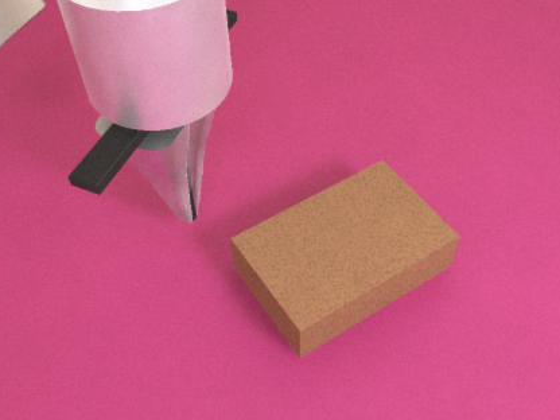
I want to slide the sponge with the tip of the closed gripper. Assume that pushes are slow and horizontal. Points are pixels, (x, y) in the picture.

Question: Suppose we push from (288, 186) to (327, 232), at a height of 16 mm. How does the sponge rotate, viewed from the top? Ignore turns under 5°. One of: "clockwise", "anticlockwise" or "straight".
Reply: straight
